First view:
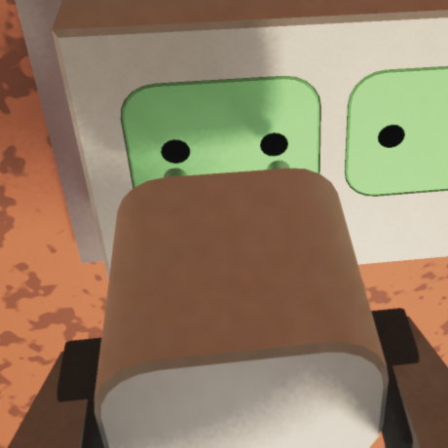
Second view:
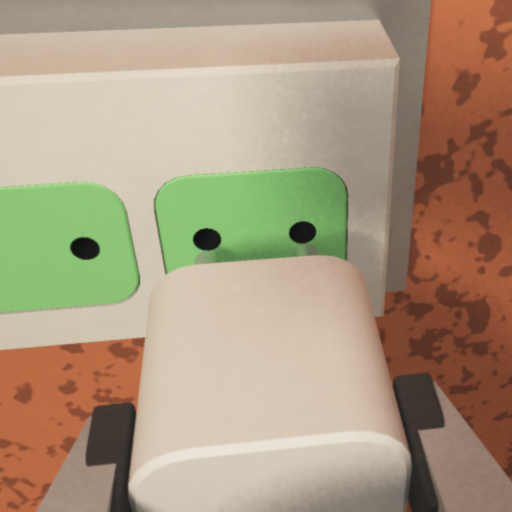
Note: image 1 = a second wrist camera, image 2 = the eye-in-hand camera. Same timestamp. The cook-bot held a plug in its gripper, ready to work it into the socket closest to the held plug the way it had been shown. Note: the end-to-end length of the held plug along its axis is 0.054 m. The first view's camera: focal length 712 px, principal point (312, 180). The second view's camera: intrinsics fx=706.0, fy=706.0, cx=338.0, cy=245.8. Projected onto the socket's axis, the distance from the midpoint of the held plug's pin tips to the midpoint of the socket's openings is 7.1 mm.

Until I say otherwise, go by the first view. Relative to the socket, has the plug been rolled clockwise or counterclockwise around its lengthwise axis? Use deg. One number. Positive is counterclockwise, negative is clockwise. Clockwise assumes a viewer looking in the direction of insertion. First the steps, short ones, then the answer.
Across its tip, its midline runs from (164, 176) to (289, 167)
Matched to the socket, that would run from (164, 176) to (289, 167)
So it's rolled about 0°
So: 0
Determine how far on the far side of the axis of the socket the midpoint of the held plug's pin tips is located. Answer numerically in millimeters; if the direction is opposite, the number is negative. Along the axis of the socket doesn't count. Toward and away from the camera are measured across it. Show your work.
The first view: tip at (227, 171), socket at (225, 148)
The second view: tip at (256, 255), socket at (255, 236)
Let g be the gap along the axis, d the offset away from the first view's camera, and s the offset to the right in the first view
s ≈ 0.0 mm
In the first view it looks 4.4 mm out along the axis: 0.56 g + 0.83 d = 4.4
In the second view it looks 3.7 mm out along the axis: 0.58 g - 0.81 d = 3.7
Solving: g = 7.1 mm, d = 0.5 mm
So: 0.5
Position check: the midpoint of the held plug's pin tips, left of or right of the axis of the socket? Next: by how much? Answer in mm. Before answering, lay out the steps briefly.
Tip at (227, 171), socket at (225, 148)
Gap along the axis ≈ 7.1 mm
Pushed straight in, it lands at (225, 150)
Its miss has a component of 0.1 px right
Scale that way ≈ 5.19 px/mm
Offset = 0.1 / 5.19 = 0.0 mm
So: 0.0 mm
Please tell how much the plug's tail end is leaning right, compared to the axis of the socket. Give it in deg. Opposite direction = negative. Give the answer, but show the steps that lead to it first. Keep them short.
Tip at (227, 171)
50 mm back along its center line: (244, 394)
If it were straight, that would be at (244, 395)
The difference has a component of 0.4 px right
At about 7.71 px/mm, that's 0.4 / 7.71 = 0.1 mm
Its tail end leans asin(0.1 / 50) = 0° that way
So: 0
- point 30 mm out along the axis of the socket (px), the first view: (233, 252)
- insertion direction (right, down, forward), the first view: [-0.14, -0.59, 0.79]
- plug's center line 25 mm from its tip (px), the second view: (263, 348)
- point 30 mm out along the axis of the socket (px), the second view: (263, 341)
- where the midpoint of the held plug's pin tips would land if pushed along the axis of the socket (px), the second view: (255, 233)
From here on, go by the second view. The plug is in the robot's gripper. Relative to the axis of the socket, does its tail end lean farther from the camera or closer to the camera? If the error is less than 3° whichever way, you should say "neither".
neither
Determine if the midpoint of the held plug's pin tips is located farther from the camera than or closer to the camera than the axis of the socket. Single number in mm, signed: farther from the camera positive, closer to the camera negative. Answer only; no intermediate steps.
-0.6
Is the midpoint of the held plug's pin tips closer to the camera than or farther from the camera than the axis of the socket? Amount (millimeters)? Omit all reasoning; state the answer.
0.6 mm closer
